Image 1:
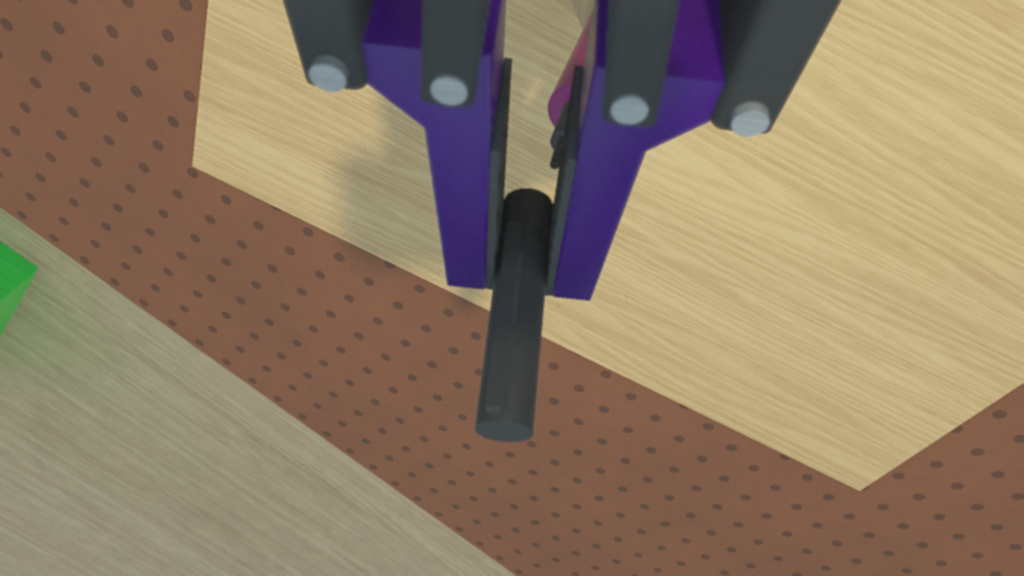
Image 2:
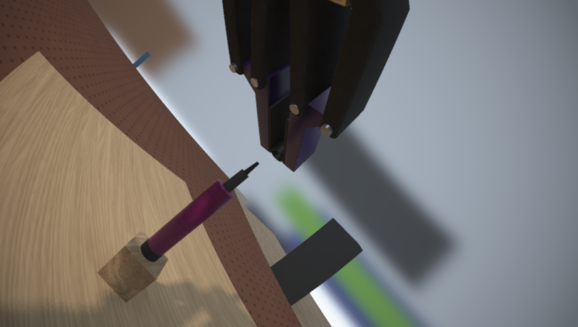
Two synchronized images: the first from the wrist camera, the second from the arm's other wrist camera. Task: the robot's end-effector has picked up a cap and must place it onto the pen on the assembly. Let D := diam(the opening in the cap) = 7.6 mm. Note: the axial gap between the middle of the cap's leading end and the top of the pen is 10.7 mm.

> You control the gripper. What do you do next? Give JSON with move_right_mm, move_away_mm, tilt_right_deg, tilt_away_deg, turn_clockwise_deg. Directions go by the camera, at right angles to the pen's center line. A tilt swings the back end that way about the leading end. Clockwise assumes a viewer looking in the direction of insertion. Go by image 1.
{"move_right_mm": 1.8, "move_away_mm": -3.3, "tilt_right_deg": -14, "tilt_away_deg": -15, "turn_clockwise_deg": 0}
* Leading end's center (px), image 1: (528, 202)
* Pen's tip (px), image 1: (554, 165)
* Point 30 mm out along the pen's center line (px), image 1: (517, 253)
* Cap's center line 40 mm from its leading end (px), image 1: (508, 389)
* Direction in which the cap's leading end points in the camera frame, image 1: [0.09, -0.86, 0.51]
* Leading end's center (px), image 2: (276, 155)
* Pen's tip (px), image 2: (258, 162)
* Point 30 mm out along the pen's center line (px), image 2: (299, 130)
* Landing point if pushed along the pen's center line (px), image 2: (262, 167)
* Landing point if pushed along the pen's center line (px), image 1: (540, 174)
